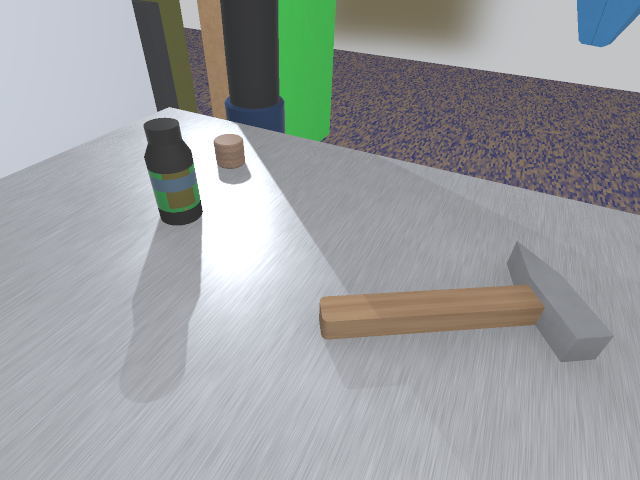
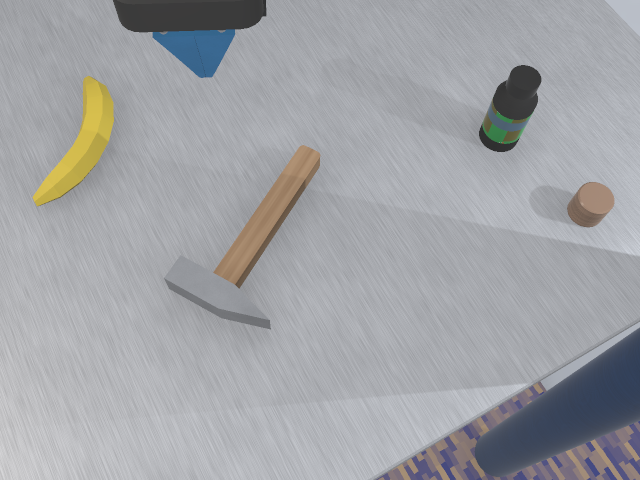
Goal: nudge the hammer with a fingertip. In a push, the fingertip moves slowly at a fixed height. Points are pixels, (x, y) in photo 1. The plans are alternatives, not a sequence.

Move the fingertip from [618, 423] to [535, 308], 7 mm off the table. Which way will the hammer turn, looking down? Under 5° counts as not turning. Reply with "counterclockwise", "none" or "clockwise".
none

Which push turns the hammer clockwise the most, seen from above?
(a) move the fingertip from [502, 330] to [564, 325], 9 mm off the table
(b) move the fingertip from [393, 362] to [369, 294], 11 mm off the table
(b)
